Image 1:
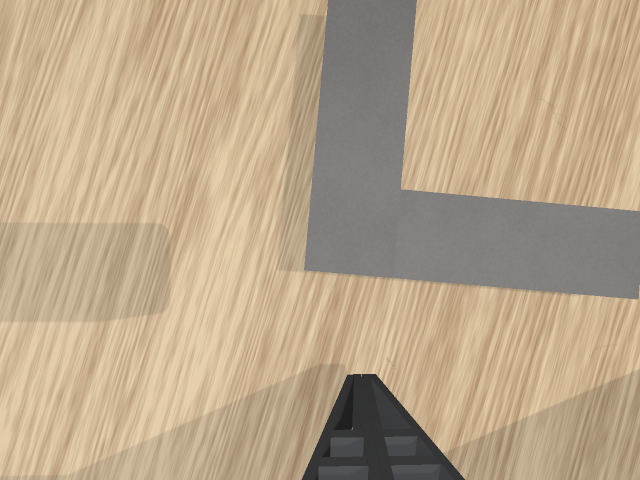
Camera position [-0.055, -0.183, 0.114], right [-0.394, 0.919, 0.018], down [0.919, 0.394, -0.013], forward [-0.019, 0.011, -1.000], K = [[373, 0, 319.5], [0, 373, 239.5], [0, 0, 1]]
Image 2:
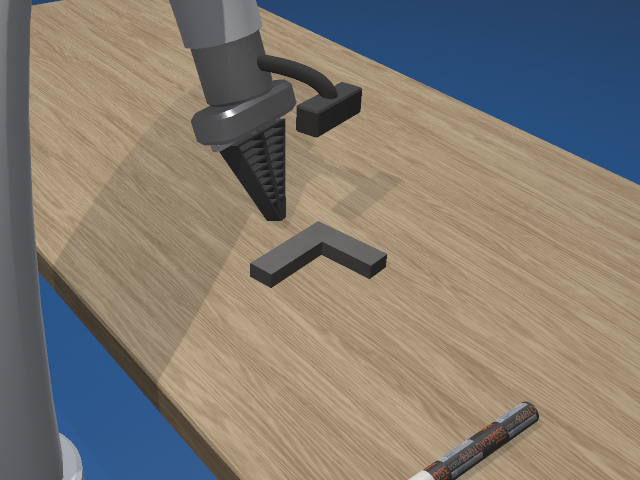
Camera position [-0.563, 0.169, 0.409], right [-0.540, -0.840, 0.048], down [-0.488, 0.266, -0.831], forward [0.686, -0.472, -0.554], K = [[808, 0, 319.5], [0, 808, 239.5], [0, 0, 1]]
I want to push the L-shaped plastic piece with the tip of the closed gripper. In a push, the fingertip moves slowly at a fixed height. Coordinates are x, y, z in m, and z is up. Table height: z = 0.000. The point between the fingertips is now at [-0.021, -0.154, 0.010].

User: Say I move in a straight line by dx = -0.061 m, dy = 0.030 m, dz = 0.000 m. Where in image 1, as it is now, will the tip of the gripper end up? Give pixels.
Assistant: [542, 239]

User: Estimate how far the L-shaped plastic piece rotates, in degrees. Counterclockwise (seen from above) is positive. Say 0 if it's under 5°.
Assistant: 23
